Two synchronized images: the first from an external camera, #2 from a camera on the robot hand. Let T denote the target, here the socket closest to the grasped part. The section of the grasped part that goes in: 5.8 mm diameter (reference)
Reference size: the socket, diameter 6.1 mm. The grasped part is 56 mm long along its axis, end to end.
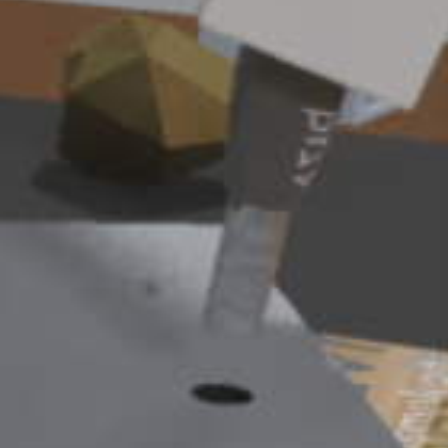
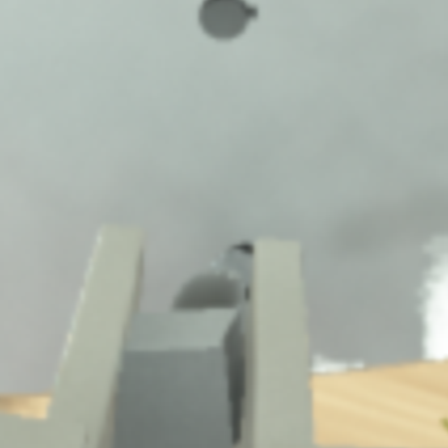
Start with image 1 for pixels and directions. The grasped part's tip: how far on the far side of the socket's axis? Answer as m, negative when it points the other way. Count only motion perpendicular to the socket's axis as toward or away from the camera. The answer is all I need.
-0.0014
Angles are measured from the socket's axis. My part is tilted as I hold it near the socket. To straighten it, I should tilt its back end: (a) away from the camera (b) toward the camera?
a
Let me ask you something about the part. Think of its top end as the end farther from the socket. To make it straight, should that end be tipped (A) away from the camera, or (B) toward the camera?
A
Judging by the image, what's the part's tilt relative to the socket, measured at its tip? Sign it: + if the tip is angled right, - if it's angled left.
-7°
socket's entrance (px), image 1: (222, 394)
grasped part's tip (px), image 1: (230, 329)
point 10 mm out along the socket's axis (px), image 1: (232, 295)
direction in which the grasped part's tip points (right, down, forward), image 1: [-0.20, 0.89, 0.41]
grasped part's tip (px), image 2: (235, 273)
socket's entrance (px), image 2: (246, 267)
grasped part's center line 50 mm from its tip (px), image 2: (178, 398)
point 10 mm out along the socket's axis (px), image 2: (248, 276)
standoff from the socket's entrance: 0.0071 m
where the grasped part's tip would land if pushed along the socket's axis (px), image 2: (234, 267)
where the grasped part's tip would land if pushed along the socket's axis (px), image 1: (223, 399)
